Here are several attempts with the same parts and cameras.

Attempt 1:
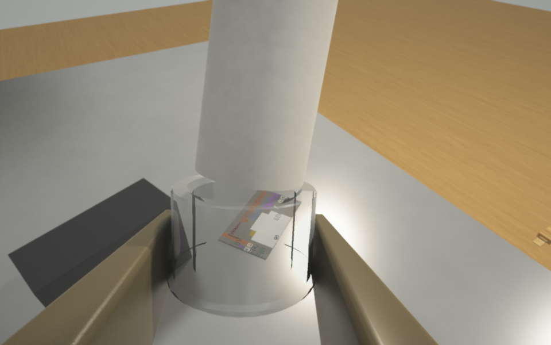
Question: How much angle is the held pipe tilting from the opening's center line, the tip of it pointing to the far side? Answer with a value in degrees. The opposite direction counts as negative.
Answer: 2

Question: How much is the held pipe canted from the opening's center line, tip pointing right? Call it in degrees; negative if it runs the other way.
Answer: -7

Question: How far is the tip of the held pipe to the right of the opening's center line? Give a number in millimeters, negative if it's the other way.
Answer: 1
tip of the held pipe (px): (249, 173)
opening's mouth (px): (245, 186)

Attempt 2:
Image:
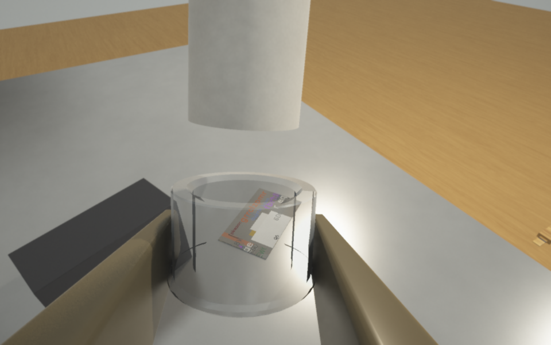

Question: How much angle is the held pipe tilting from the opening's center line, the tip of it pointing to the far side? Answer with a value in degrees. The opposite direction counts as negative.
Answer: 4

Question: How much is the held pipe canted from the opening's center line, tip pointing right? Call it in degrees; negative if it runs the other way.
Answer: -1

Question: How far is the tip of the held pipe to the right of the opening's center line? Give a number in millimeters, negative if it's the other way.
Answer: -1
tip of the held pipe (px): (244, 122)
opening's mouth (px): (245, 186)

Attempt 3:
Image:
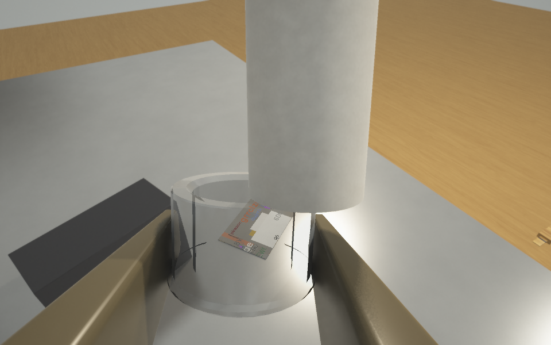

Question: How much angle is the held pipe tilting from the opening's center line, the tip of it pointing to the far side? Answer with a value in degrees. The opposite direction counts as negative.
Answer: 3

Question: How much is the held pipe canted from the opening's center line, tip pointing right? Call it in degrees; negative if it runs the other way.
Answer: 2

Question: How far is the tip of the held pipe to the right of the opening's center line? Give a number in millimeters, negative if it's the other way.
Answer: 17
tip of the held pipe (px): (305, 191)
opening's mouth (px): (245, 186)

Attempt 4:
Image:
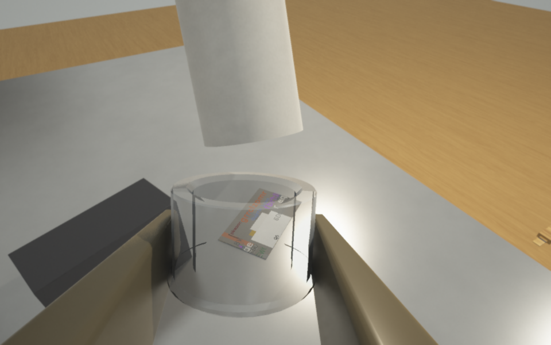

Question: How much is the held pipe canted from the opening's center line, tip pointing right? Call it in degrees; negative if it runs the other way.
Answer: 11

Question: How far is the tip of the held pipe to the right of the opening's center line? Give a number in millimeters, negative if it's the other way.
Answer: 2
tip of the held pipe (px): (254, 137)
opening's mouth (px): (245, 186)

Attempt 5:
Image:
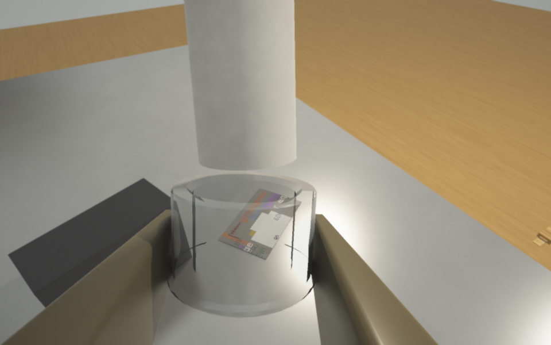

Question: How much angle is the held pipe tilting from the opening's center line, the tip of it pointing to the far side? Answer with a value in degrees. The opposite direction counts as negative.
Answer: 3

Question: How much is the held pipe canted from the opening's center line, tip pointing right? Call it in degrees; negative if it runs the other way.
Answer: 4

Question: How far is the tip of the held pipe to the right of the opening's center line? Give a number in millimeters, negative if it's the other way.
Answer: 1
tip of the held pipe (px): (248, 158)
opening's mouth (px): (245, 186)

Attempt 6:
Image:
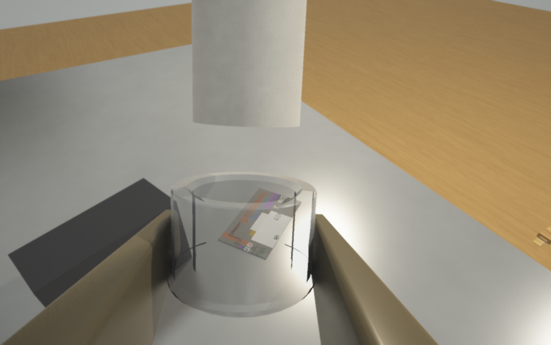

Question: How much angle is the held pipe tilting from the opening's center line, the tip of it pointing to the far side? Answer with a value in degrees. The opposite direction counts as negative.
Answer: 0

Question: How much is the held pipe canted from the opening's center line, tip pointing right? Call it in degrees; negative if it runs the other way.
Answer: 0

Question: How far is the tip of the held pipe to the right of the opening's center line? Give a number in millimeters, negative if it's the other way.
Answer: 0
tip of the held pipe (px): (246, 123)
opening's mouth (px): (245, 186)

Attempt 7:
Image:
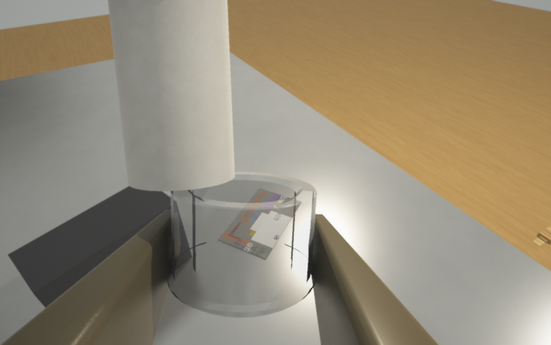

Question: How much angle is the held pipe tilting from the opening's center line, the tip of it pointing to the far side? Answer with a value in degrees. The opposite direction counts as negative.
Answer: -1

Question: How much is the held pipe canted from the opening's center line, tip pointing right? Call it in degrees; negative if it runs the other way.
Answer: 3

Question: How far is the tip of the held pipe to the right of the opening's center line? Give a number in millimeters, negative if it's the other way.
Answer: -18
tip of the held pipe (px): (183, 178)
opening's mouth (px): (245, 186)
